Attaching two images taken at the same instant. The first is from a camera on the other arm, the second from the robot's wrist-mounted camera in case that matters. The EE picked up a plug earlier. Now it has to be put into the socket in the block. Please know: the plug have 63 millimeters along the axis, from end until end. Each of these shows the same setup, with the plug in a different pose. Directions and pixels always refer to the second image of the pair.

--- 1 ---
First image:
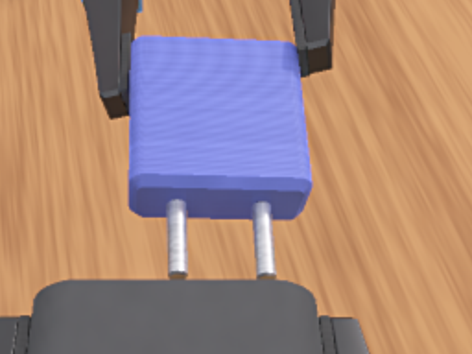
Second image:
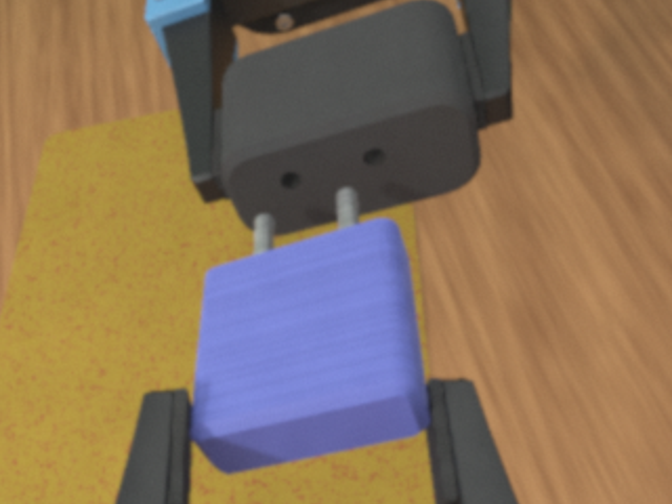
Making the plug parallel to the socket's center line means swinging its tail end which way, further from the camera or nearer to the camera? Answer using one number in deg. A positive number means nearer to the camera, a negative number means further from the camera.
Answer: -7.2

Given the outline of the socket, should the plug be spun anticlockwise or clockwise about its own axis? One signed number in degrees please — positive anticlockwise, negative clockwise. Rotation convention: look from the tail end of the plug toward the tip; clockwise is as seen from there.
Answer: -2.7

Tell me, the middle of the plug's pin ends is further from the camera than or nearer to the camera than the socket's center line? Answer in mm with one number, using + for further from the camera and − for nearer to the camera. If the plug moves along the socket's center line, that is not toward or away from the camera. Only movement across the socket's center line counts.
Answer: +3

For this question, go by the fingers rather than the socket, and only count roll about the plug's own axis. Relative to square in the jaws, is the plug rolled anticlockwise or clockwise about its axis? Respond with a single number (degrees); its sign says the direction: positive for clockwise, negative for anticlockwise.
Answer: -18.6

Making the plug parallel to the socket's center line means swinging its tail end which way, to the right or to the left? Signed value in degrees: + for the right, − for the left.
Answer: +1.2
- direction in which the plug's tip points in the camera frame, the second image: [0.03, -0.80, 0.60]

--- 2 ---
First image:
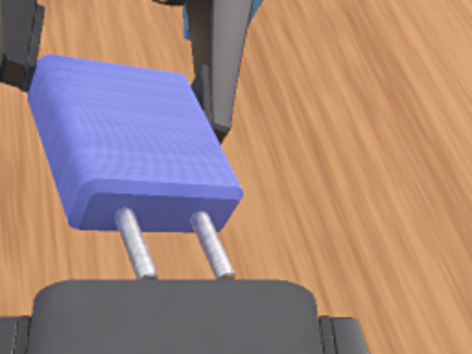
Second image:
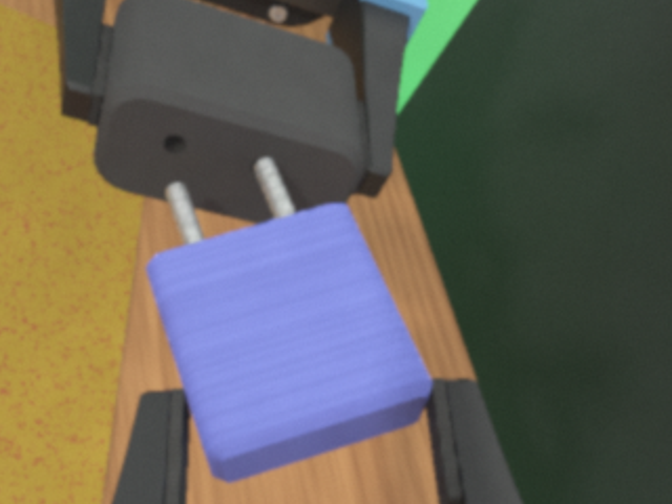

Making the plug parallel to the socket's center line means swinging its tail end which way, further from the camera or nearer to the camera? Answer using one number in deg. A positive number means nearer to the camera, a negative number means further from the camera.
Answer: +3.5

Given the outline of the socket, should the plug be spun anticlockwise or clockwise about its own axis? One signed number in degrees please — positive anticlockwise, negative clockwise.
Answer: -22.2

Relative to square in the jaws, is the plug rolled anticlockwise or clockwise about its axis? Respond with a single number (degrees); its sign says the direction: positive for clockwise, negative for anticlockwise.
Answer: +0.9

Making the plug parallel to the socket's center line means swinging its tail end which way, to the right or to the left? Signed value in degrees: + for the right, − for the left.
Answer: -17.9
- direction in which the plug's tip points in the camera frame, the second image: [-0.31, -0.86, 0.41]

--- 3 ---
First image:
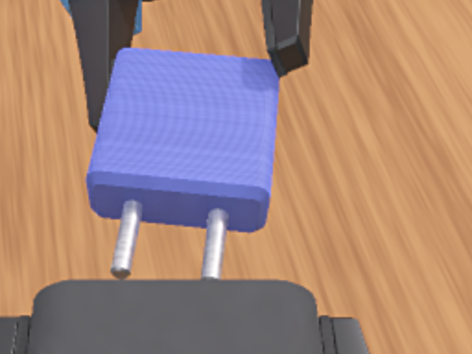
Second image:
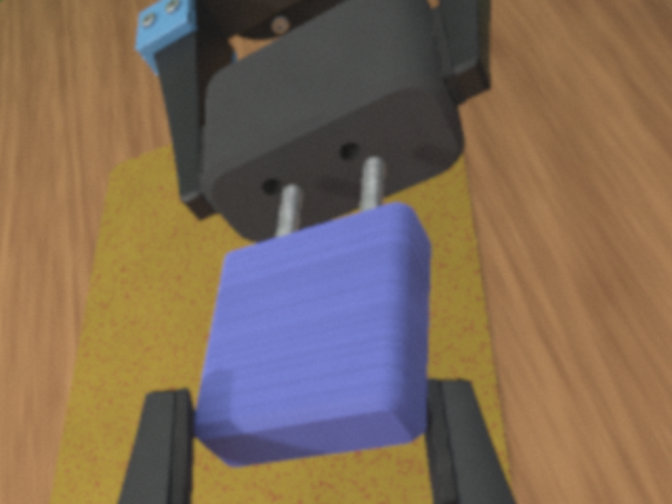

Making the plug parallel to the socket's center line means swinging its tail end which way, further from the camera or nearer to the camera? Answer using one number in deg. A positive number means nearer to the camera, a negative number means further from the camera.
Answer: +1.0

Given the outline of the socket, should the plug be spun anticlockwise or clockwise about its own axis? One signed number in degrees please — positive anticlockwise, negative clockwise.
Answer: +0.4

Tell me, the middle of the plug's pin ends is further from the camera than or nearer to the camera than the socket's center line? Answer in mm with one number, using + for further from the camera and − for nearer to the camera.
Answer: -3

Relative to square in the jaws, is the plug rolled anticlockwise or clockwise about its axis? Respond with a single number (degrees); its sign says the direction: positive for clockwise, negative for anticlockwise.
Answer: -26.7

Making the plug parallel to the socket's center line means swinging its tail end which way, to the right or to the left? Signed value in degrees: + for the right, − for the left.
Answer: +7.9
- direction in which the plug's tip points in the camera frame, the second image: [0.12, -0.87, 0.47]

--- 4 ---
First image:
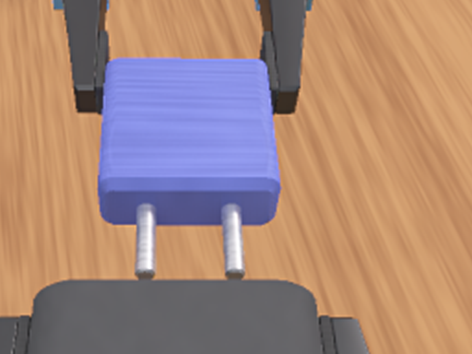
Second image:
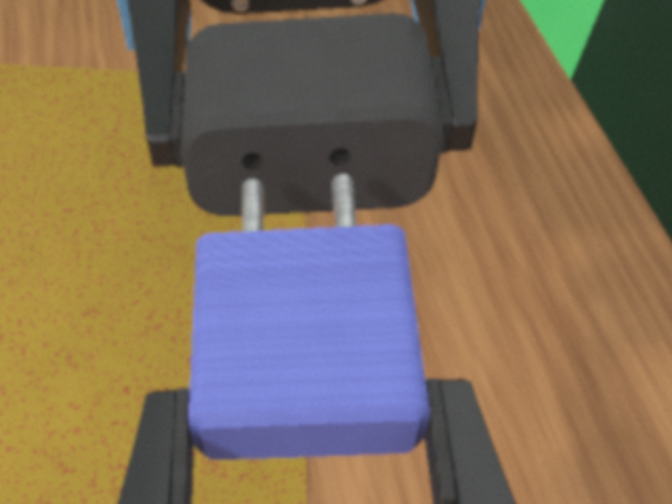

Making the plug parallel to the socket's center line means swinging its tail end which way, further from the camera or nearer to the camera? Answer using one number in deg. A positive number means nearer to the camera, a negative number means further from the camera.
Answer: 0.0

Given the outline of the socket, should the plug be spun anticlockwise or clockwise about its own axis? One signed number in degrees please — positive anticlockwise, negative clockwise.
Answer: 0.0

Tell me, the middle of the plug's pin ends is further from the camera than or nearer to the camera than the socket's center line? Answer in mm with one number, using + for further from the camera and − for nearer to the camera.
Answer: 0

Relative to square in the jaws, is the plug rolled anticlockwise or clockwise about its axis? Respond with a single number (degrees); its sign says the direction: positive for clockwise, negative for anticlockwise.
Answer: 0.0

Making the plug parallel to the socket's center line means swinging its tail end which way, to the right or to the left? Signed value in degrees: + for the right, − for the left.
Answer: 0.0
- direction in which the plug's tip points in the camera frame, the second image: [-0.01, -0.86, 0.50]

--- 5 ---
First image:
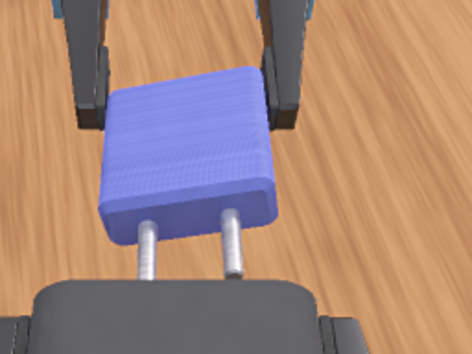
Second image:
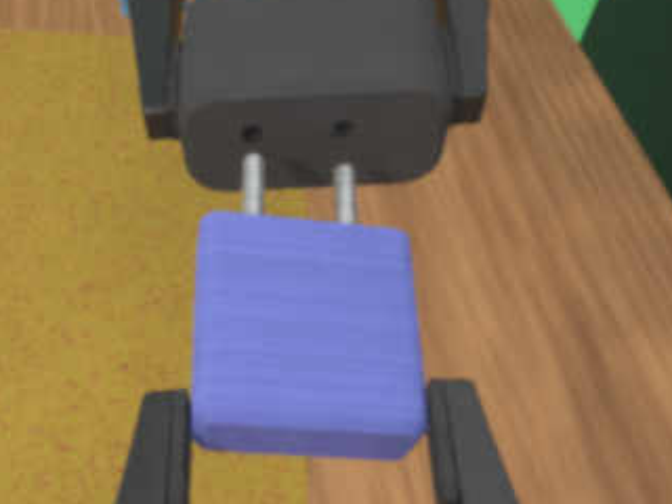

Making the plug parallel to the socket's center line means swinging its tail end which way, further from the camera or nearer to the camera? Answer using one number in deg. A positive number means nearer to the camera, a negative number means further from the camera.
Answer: +3.1

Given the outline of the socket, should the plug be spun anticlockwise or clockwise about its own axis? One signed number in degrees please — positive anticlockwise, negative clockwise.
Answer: +12.2

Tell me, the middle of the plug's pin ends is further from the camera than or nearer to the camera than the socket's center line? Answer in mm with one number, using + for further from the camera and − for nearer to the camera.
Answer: +2

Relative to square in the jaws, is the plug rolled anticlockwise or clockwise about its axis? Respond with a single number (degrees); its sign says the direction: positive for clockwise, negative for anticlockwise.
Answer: +12.2

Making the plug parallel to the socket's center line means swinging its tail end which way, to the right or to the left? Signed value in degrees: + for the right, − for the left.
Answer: +0.3
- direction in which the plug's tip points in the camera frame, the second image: [-0.01, -0.91, 0.42]

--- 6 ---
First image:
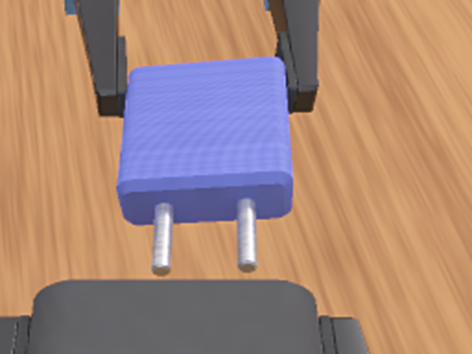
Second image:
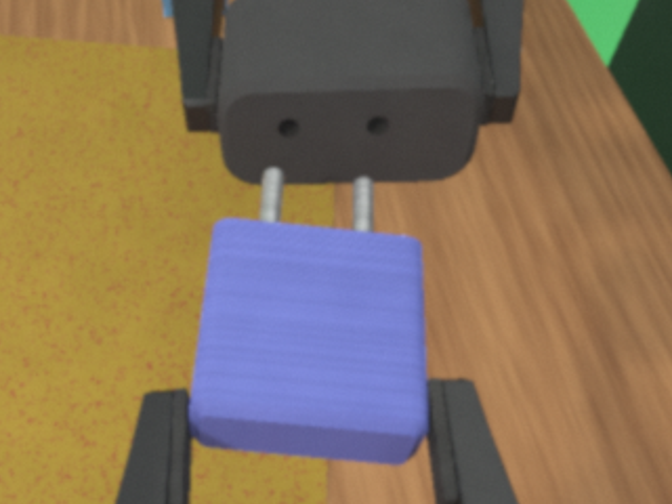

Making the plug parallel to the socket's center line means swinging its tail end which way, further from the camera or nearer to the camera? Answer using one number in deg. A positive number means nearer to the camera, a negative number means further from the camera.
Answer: +0.5

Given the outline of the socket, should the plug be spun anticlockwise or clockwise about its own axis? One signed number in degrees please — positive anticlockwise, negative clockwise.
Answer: +7.2

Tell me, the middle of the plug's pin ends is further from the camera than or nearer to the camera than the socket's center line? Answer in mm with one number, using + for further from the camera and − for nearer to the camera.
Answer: +3

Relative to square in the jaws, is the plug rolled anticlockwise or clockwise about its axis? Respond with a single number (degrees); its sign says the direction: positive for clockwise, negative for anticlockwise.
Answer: +7.1

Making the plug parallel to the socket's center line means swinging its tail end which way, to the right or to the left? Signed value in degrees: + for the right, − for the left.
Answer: +2.4
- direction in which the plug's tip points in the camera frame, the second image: [0.07, -0.87, 0.48]
